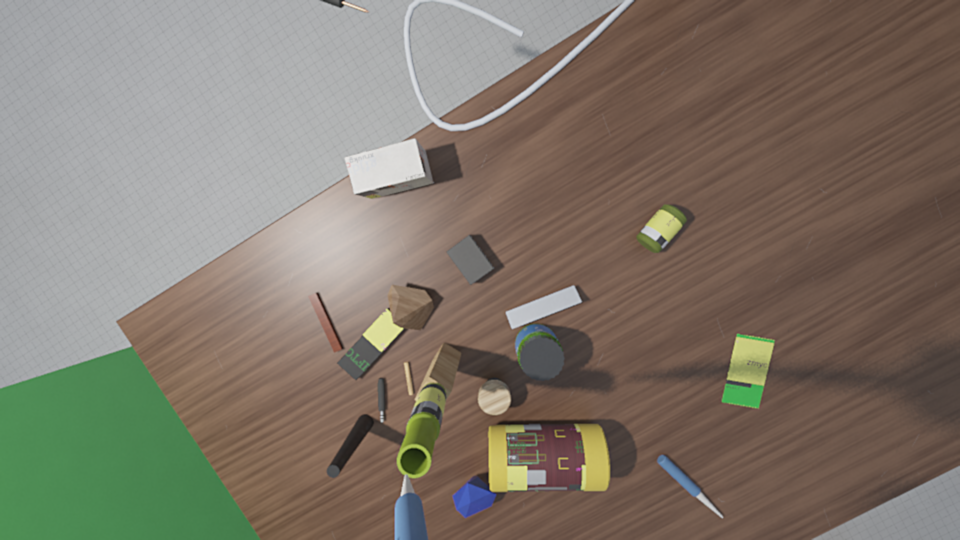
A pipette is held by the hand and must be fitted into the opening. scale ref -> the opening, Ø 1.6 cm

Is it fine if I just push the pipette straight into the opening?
Not yet. Tilt the pipette's back end 7 degrees left and 13 degrees away from the camera, pivoting on its tip. Shift the pipette 4 mm away from the camera. Then push it straight in.
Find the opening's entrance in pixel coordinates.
(413, 461)
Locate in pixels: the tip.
(406, 476)
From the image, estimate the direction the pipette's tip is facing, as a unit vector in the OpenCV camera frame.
[-0.18, 0.15, 0.97]
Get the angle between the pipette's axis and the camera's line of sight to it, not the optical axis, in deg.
16 degrees
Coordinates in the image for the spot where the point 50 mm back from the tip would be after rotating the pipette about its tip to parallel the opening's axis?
(387, 538)
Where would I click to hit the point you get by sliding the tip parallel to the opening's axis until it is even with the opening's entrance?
(413, 454)
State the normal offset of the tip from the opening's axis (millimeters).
4 mm
